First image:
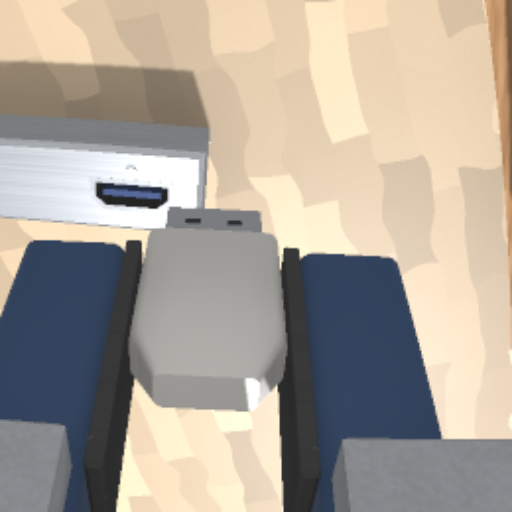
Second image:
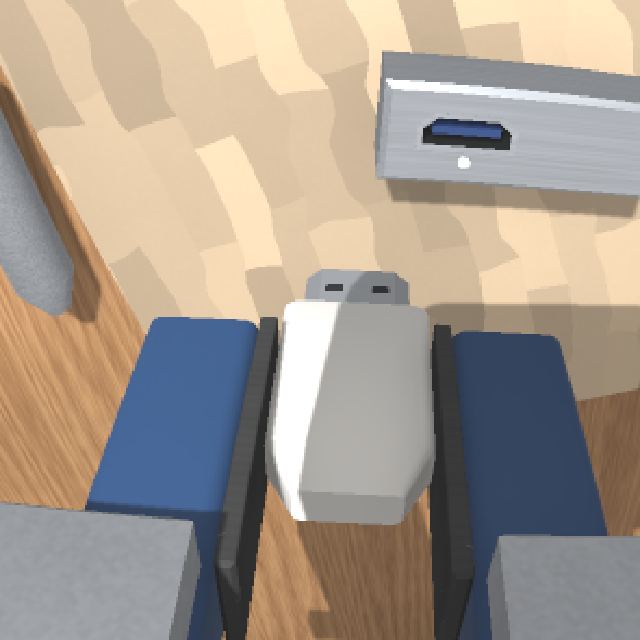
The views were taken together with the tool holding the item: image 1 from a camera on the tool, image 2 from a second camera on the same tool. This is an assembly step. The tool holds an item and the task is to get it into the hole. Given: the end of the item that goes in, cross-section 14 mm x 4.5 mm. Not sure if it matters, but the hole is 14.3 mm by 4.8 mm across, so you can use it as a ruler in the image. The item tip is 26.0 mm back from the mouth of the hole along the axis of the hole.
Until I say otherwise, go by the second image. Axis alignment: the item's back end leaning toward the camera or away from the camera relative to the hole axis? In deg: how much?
Toward, 1°

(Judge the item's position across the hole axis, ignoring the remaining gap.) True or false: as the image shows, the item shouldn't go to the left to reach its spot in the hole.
True

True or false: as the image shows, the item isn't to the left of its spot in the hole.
False

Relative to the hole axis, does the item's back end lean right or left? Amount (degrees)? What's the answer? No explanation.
Left, 2°

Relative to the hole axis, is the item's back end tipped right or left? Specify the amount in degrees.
Left, 2°

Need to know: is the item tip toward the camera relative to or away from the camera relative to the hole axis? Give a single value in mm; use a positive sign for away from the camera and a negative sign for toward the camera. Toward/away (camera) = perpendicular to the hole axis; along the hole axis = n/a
6.9

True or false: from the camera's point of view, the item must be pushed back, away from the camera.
False
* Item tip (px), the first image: (214, 220)
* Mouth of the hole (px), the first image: (131, 195)
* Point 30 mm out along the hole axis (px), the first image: (101, 283)
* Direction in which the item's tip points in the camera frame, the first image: [0.02, -0.56, 0.83]
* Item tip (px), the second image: (357, 282)
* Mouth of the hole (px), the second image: (467, 133)
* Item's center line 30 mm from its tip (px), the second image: (349, 447)
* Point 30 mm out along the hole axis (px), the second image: (496, 241)
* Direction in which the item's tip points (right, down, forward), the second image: [0.03, -0.67, 0.74]
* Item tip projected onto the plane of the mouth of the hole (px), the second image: (356, 185)
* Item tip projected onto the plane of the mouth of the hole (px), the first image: (223, 152)

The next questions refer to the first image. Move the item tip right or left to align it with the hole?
Left

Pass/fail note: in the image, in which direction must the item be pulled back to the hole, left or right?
Left
